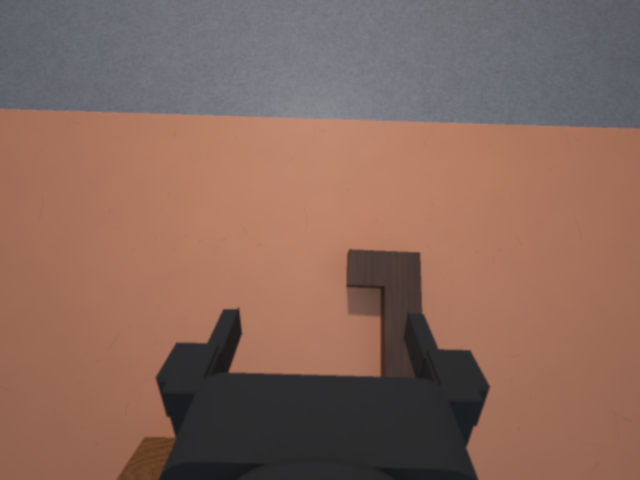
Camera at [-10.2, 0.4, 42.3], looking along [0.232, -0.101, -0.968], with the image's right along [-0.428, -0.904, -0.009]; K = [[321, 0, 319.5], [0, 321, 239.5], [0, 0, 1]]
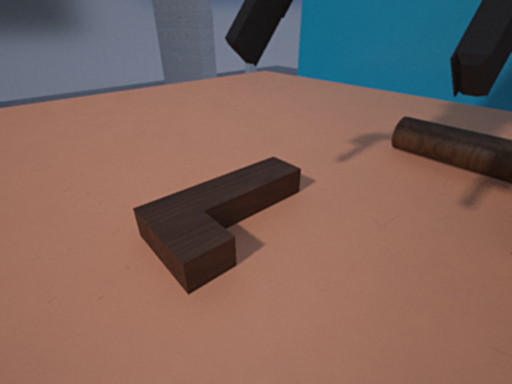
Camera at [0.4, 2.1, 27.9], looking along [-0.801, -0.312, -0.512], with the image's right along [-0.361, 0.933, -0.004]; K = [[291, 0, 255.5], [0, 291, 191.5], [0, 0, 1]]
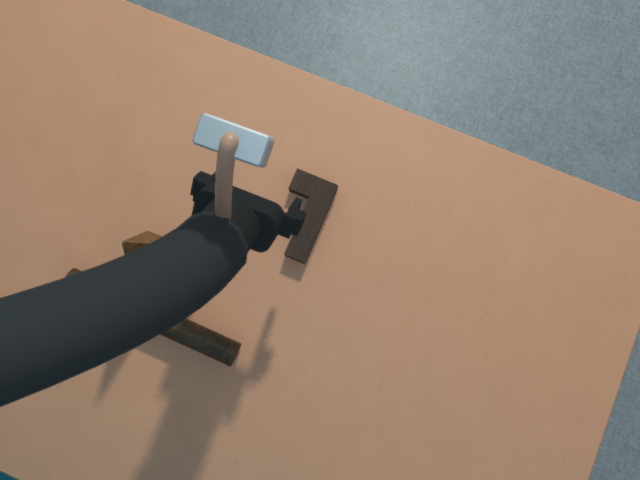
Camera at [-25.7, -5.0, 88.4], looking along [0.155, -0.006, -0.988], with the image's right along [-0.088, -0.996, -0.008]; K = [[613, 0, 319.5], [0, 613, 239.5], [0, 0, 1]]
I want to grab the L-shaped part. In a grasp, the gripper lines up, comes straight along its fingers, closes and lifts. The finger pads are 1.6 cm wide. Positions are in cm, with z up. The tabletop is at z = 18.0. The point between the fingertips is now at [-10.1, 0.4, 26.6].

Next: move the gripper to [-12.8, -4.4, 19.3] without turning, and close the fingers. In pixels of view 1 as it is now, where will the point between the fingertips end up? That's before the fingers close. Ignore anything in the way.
[401, 328]

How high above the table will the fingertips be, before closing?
1.3 cm

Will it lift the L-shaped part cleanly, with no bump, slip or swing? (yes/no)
yes
